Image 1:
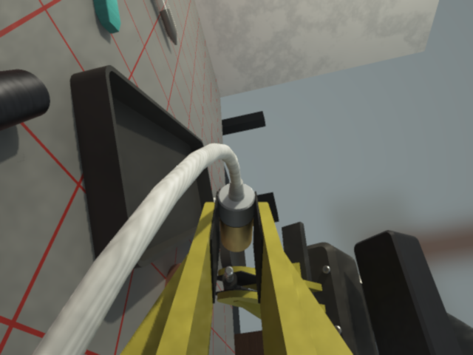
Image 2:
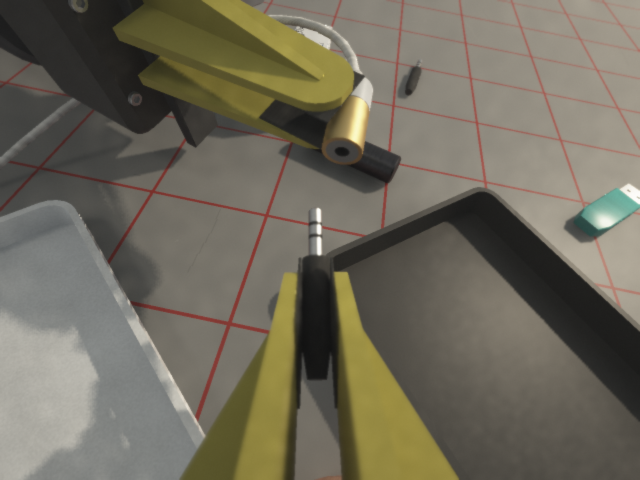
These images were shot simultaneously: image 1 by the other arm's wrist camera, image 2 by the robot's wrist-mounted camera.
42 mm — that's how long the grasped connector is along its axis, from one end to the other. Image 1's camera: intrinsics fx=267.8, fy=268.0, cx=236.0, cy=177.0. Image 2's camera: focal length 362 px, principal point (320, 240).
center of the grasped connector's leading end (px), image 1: (228, 270)
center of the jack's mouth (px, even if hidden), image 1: (236, 237)
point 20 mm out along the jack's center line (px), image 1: (236, 263)
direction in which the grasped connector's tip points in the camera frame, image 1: [0.00, -0.55, -0.84]
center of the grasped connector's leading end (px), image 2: (315, 209)
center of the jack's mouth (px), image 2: (342, 151)
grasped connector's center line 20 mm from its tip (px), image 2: (315, 282)
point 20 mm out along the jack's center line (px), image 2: (329, 214)
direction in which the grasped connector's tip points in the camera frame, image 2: [-0.02, -0.91, 0.42]
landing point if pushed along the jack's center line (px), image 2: (326, 156)
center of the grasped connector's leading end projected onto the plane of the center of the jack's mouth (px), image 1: (227, 248)
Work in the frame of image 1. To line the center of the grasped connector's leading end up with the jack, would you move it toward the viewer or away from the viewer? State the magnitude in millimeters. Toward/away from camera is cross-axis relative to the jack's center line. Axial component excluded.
4 mm away
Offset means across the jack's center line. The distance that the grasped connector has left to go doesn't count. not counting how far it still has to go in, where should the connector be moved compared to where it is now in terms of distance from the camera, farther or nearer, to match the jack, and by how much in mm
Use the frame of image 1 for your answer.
farther, 4 mm
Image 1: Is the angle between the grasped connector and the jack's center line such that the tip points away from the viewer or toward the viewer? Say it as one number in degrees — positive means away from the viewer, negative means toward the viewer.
-11.1
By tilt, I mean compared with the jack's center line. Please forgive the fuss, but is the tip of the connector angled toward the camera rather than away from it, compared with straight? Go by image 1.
Yes
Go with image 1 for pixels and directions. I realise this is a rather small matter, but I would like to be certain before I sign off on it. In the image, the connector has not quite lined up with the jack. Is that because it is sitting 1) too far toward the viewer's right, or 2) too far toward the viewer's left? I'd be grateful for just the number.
2
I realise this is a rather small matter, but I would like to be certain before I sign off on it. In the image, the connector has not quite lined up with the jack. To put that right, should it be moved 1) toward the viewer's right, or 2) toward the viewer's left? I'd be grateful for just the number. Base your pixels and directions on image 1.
1
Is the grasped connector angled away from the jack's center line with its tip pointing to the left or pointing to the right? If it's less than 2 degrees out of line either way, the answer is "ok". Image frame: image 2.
left
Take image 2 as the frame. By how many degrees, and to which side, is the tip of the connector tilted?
11.1° to the left
